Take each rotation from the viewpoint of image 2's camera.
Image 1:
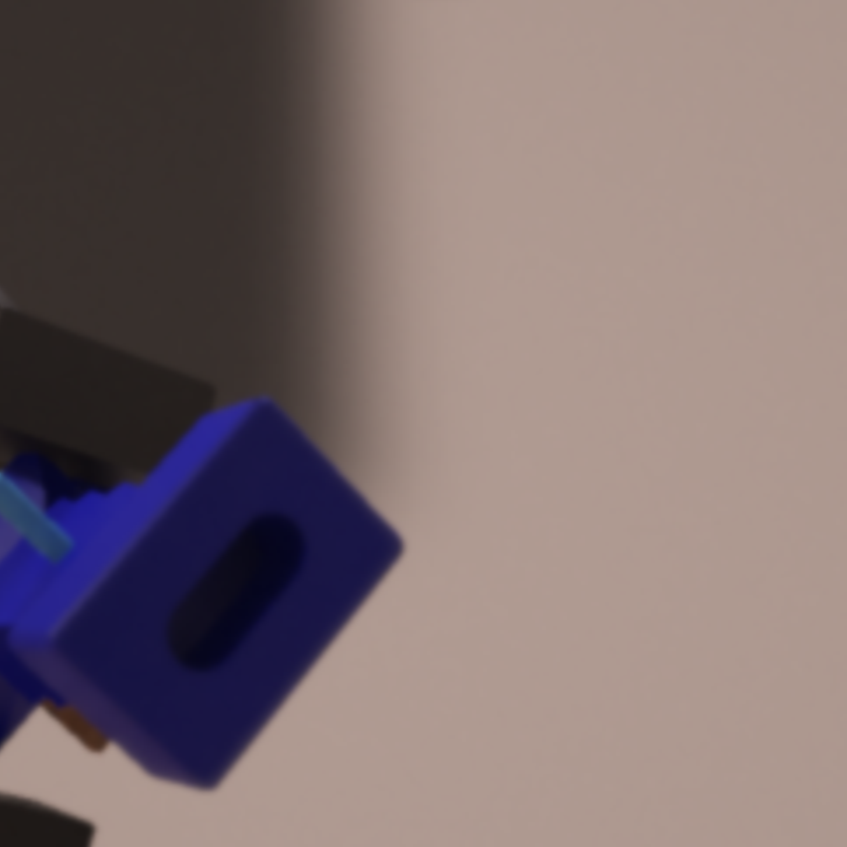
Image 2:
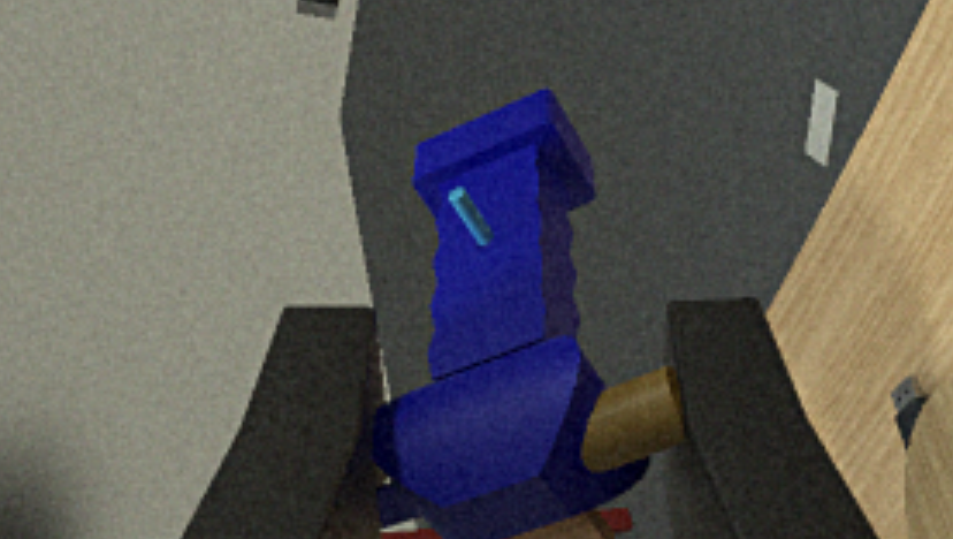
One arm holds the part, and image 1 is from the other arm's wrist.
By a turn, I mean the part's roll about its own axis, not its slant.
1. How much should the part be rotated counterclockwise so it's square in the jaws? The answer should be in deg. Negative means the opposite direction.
-26
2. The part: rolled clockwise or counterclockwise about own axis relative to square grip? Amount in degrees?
26° counterclockwise
